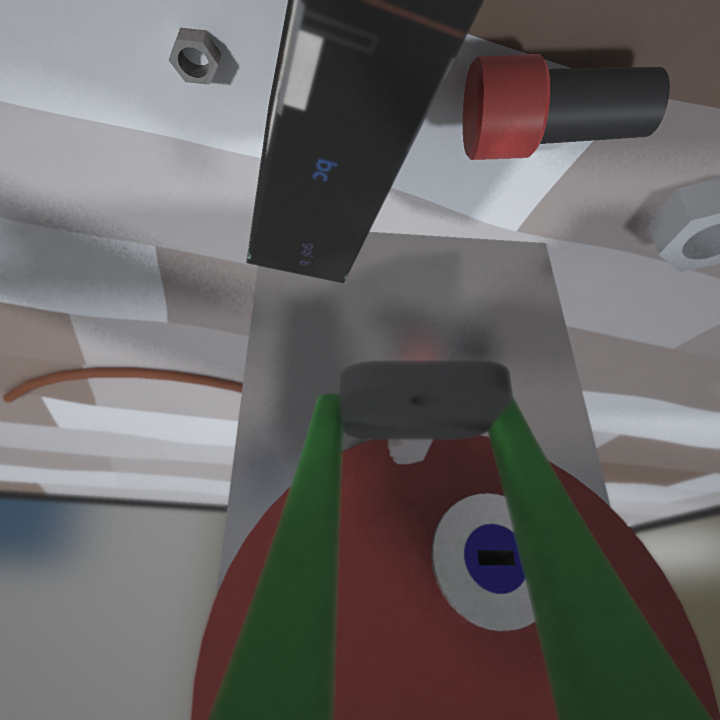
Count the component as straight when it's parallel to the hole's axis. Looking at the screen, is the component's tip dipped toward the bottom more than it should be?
No
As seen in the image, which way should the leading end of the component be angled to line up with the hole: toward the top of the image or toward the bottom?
bottom
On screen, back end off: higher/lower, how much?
Lower, 4°
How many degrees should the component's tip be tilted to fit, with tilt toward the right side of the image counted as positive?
-5°
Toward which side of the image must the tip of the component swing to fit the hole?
Left
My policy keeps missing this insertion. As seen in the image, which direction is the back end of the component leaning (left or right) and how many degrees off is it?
Left, 5 degrees
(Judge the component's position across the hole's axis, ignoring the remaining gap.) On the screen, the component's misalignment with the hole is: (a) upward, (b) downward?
(a) upward
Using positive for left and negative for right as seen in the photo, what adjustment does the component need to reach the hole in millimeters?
-19.3 mm
